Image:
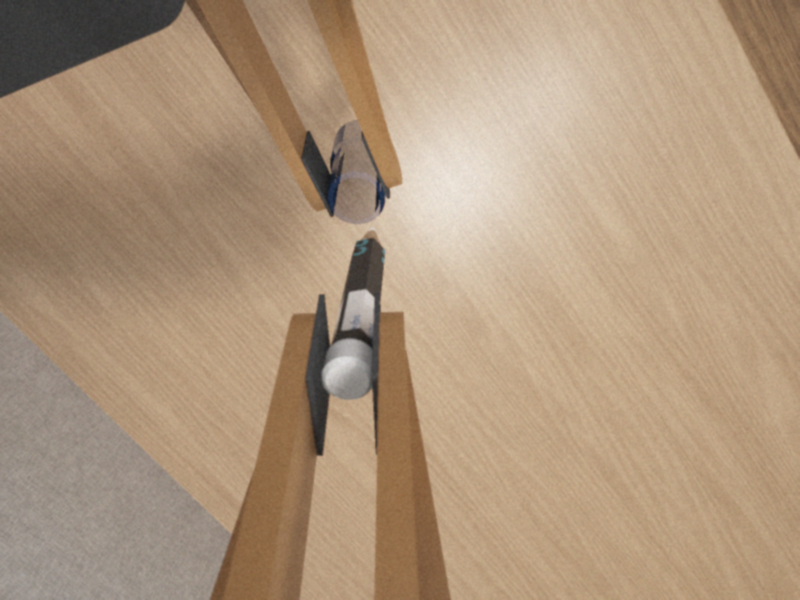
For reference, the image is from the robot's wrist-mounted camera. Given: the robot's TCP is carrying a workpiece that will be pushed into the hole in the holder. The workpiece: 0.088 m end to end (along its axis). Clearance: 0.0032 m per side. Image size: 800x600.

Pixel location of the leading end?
(372, 228)

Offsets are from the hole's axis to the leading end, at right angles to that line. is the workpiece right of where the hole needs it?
yes

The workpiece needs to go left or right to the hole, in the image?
Left

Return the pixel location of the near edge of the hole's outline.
(357, 177)

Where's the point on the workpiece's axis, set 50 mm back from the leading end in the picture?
(361, 295)

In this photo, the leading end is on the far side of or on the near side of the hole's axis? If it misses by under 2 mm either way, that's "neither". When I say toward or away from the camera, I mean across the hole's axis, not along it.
neither

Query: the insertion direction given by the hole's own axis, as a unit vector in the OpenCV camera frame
[-0.02, -0.60, 0.80]

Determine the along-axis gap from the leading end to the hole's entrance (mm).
20.1 mm

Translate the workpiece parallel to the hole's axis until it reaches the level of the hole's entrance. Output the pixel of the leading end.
(373, 201)

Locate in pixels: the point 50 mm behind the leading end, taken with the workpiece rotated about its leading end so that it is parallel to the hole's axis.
(368, 321)

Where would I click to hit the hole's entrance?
(356, 199)

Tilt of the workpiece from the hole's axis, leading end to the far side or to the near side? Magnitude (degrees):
Far side, 9 degrees

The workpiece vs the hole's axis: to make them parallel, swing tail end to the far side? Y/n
Yes

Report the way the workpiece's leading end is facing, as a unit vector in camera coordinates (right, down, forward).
[0.02, -0.46, 0.89]
